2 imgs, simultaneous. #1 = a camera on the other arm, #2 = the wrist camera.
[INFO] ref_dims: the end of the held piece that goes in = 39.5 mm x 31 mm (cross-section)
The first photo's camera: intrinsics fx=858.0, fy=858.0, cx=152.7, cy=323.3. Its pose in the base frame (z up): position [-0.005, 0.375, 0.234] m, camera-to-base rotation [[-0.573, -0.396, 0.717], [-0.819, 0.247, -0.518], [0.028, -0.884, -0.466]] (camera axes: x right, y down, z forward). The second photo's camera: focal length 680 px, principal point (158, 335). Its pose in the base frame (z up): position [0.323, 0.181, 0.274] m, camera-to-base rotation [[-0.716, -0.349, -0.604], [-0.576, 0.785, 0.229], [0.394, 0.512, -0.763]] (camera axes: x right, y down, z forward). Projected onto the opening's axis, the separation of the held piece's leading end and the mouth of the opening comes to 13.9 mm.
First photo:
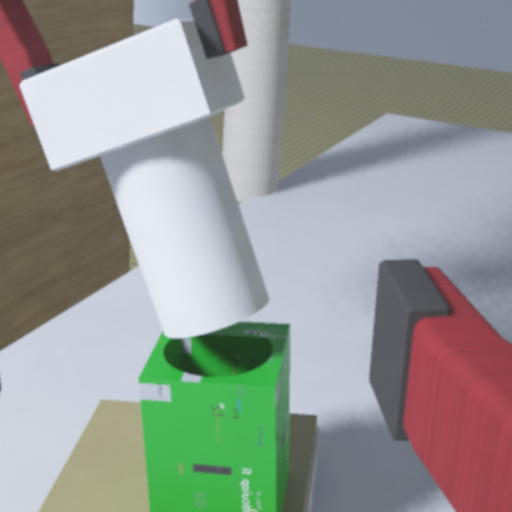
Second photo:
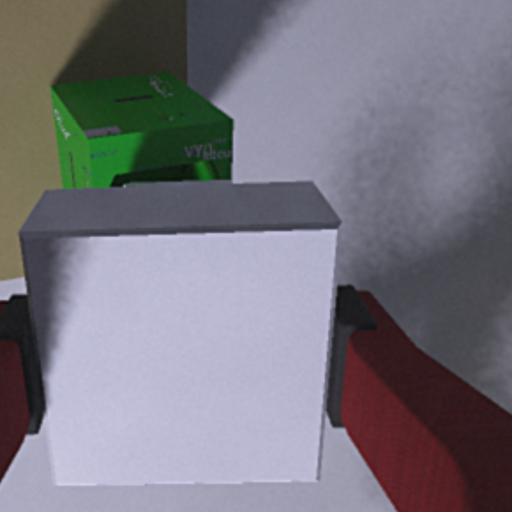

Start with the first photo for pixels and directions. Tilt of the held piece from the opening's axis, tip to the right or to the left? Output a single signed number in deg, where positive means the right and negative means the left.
16
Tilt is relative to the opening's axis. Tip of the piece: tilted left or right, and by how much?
Right by 16°
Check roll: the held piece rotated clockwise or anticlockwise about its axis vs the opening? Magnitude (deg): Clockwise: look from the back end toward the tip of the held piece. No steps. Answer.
clockwise, 1°
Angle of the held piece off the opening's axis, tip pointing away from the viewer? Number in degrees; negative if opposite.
-12
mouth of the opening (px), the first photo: (217, 349)
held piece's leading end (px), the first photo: (216, 315)
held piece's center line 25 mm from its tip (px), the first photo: (193, 249)
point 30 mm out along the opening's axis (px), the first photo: (214, 273)
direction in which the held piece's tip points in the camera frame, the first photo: [0.33, 0.92, 0.22]
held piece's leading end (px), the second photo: (178, 217)
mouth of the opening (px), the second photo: (165, 200)
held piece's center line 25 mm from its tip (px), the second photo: (179, 243)
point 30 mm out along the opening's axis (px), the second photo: (196, 238)
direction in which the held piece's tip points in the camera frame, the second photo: [0.02, -0.45, 0.89]
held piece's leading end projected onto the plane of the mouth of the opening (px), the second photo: (165, 200)
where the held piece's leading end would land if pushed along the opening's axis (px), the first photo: (217, 349)
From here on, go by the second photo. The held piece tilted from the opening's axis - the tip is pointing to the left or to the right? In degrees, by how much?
right, 18°
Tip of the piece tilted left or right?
Right
